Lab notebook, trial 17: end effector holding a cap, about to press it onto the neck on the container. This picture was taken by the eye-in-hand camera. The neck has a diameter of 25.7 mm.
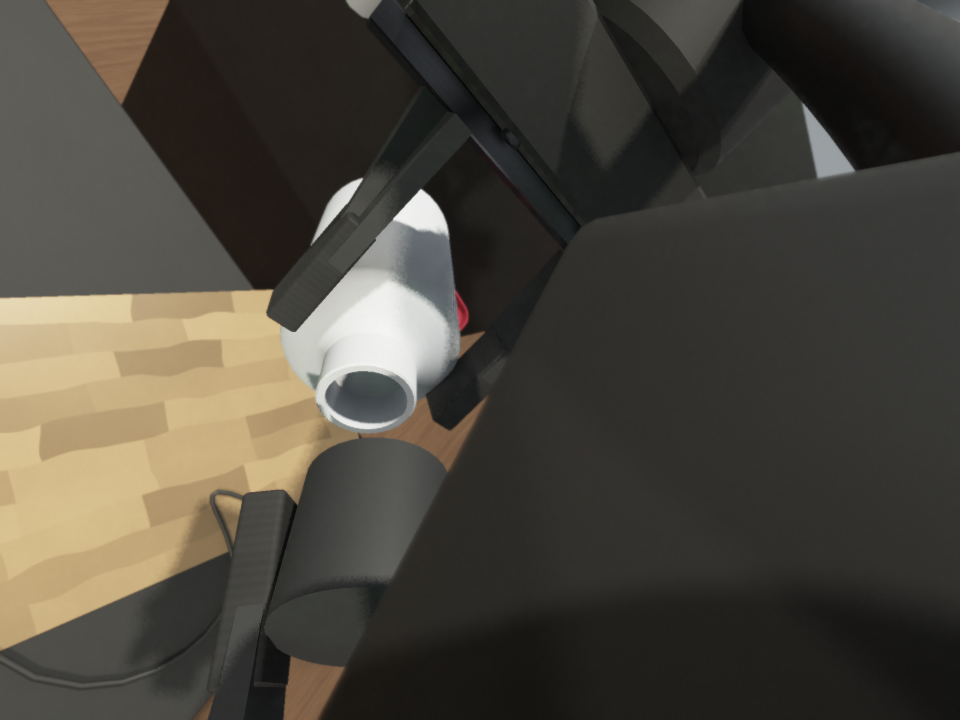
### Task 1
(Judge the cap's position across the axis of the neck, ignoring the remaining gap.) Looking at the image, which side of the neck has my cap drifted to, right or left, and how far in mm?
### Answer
Right, 5 mm
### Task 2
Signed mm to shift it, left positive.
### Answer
5 mm
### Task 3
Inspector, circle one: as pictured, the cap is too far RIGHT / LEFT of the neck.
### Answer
Right
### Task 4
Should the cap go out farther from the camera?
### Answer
Yes
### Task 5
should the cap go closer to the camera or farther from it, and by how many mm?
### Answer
farther from the camera, 1 mm
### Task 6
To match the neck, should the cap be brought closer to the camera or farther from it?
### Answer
Farther
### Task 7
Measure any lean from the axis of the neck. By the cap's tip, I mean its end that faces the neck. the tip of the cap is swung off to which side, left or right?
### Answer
right
